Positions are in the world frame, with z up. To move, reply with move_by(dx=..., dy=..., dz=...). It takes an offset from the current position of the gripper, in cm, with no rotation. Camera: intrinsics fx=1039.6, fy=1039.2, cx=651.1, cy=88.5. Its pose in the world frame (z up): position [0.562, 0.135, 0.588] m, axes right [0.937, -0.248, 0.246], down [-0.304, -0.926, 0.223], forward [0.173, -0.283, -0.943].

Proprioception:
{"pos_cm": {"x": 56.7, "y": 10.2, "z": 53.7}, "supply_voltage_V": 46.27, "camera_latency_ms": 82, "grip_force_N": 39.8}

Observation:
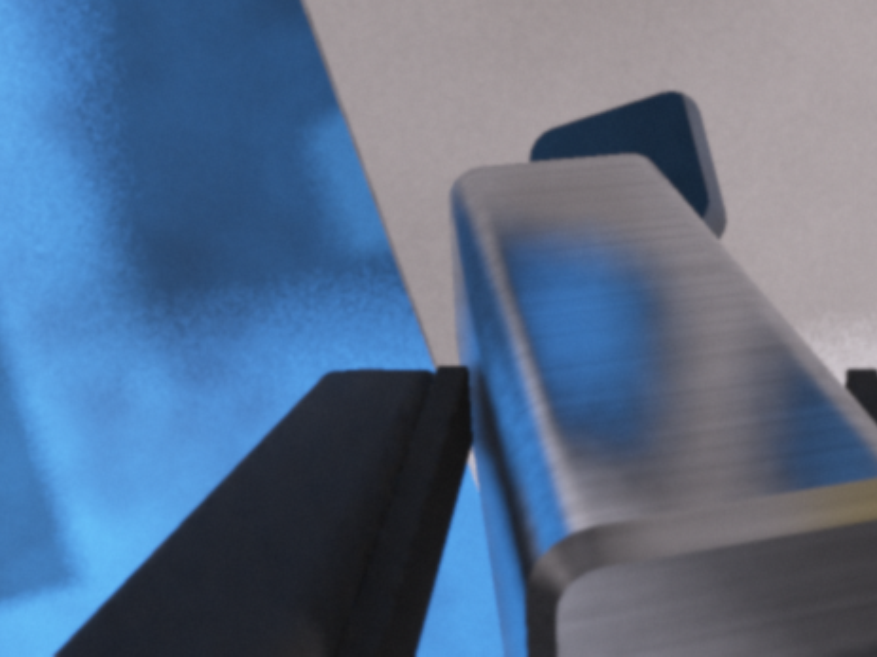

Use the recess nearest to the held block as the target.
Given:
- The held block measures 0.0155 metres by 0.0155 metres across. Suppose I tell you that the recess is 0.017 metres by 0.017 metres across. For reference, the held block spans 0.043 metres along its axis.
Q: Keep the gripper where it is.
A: move_by(dx=0.0, dy=0.0, dz=0.0)
